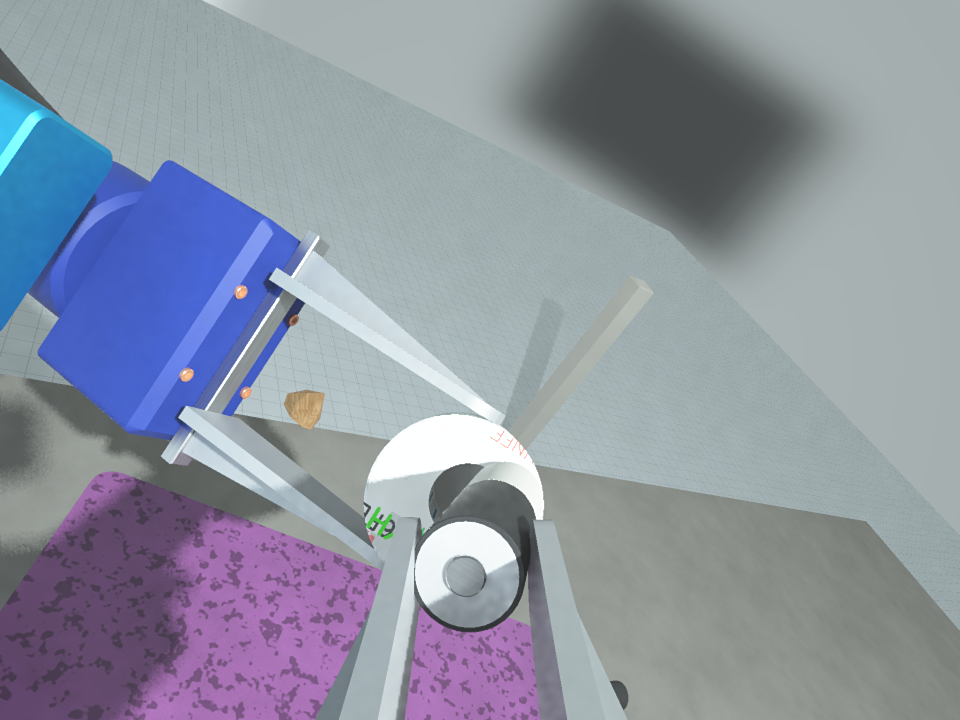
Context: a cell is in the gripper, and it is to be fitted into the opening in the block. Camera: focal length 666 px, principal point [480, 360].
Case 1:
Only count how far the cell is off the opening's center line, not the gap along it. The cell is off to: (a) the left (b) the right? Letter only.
b

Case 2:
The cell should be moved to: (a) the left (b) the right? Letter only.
a

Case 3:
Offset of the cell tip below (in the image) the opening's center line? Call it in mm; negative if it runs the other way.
-2

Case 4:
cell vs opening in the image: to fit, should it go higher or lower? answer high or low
low

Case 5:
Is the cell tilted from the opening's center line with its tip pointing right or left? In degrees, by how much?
Right, 8°

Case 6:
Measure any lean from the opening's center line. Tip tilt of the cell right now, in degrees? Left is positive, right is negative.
-8°

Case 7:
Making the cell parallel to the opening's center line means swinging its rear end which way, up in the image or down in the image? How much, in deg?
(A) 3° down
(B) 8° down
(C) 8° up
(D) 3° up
D

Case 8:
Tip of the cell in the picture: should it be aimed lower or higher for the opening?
lower
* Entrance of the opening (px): [467, 502]
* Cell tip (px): [505, 498]
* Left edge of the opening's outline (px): [428, 502]
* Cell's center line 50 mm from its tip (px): [481, 544]
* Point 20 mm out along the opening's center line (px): [466, 514]
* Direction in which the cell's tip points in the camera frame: [0.14, 0.01, 0.99]
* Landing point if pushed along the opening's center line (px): [505, 496]
